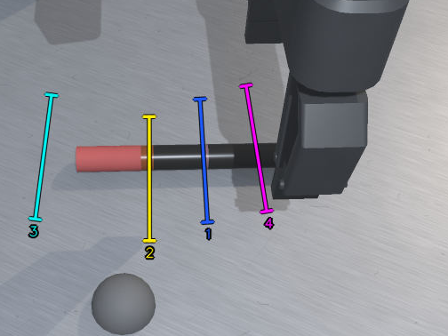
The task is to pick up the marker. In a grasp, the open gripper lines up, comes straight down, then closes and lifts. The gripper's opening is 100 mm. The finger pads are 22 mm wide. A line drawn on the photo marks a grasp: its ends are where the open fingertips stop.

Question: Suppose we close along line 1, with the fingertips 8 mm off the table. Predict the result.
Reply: It's held firmly, and lifts cleanly.
